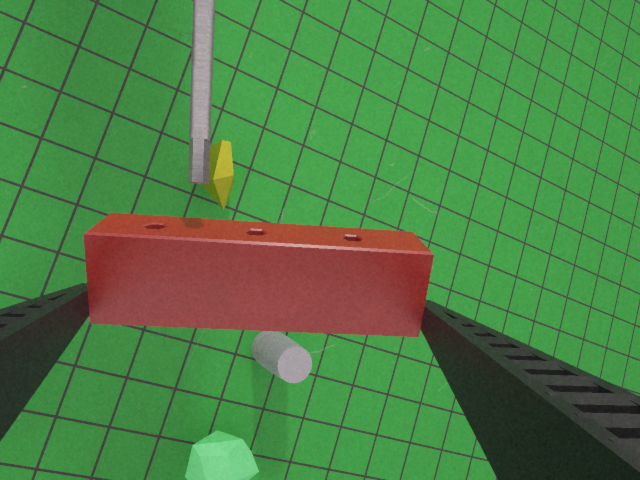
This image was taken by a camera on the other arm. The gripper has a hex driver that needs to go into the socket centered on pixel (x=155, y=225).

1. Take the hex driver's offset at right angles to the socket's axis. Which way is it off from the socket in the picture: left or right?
Right
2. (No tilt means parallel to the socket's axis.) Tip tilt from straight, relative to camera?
12.3° toward the camera.
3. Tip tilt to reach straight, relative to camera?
12.3° away from the camera.
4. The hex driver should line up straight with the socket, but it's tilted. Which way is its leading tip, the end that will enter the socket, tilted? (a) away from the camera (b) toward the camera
b
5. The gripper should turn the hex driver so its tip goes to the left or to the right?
So the tip goes to the right.
